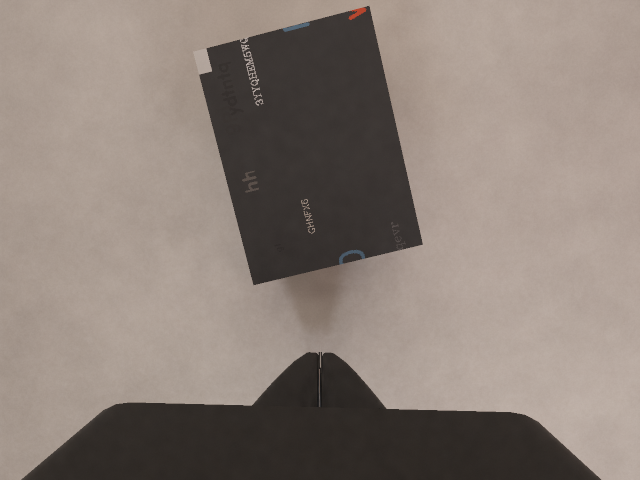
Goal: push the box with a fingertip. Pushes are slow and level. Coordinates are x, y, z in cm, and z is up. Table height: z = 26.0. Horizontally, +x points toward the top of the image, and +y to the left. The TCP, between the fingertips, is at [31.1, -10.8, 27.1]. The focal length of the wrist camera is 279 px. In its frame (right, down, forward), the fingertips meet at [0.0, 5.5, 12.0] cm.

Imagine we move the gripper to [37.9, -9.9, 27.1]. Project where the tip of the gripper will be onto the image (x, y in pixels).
[298, 208]

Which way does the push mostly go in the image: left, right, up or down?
up

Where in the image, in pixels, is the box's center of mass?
[311, 160]

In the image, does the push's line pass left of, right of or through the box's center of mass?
Left of it

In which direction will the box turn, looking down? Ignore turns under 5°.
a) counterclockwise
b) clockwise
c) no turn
b
